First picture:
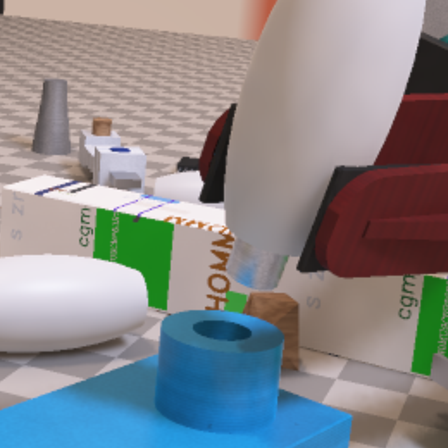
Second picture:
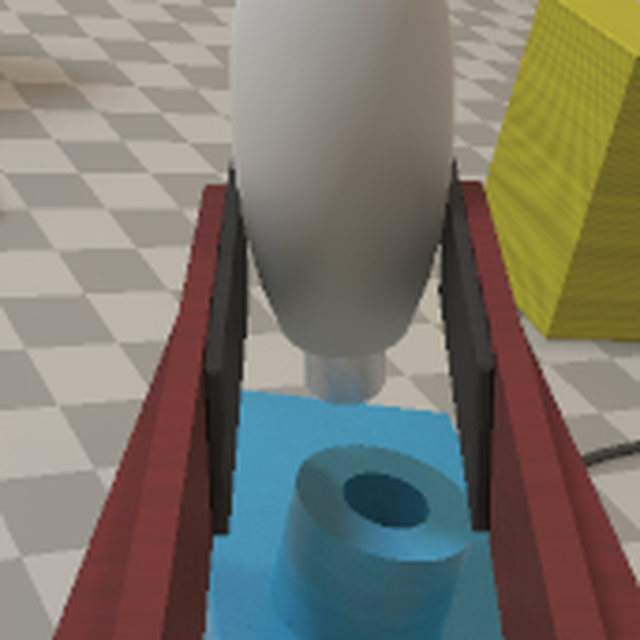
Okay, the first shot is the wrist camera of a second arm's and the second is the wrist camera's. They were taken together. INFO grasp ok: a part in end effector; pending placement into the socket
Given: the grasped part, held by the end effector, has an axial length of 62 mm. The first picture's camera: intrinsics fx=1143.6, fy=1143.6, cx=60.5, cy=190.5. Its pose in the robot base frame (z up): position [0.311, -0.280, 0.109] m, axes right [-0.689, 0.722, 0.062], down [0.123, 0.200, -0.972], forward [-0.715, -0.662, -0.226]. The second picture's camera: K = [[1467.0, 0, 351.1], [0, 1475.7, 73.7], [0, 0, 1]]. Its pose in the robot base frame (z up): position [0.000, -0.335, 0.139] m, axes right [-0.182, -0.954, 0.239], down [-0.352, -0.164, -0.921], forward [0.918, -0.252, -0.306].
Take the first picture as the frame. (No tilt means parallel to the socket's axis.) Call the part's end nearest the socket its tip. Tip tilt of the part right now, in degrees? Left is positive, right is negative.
+13°
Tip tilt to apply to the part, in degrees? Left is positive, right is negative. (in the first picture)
-13°
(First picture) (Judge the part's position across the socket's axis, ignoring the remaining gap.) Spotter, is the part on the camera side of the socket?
Yes
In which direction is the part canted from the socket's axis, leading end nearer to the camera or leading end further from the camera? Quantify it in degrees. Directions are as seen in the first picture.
further, 7°
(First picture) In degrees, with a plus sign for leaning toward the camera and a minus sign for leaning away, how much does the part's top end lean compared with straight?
+7°
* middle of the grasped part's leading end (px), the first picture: (251, 277)
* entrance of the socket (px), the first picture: (222, 330)
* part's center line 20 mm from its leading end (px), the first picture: (289, 174)
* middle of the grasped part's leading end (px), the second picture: (345, 382)
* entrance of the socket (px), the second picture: (386, 500)
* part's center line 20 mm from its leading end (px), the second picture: (343, 234)
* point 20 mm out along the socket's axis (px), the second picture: (428, 356)
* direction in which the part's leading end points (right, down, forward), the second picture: [0.01, 0.92, 0.38]
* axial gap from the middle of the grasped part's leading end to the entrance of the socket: 12.9 mm
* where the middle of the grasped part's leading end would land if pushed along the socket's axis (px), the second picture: (320, 473)
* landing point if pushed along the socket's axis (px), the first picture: (244, 347)
